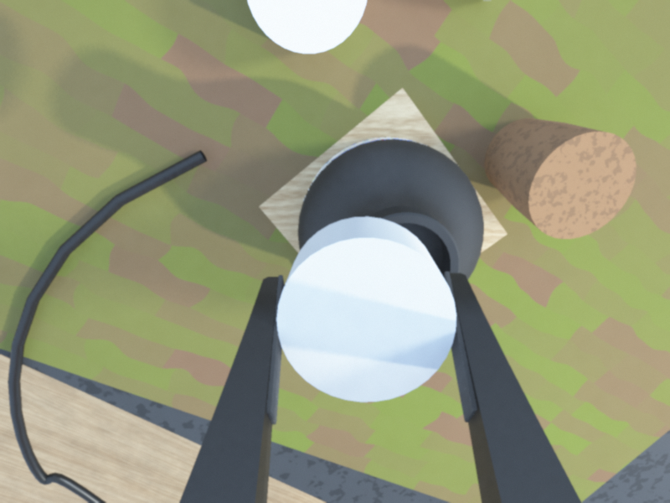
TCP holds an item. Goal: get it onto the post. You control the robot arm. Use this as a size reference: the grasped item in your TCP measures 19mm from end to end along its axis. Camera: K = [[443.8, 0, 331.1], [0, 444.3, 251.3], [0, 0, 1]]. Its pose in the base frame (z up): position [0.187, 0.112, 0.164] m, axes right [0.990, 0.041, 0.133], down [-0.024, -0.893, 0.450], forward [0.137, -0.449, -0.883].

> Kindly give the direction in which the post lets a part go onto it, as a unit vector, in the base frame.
[0.16, -0.18, -0.97]
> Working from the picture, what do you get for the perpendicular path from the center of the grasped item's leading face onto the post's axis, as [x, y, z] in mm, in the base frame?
[11.3, 1.7, 1.5]
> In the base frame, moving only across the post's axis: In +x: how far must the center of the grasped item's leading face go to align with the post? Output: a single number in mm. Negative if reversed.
11
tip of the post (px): [404, 267]
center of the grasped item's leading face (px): [363, 288]
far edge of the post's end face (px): [417, 314]
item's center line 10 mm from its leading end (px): [364, 305]
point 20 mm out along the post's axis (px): [417, 296]
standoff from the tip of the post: 12 mm
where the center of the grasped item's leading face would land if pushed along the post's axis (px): [360, 271]
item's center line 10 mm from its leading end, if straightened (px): [365, 305]
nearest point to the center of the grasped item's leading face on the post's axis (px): [412, 284]
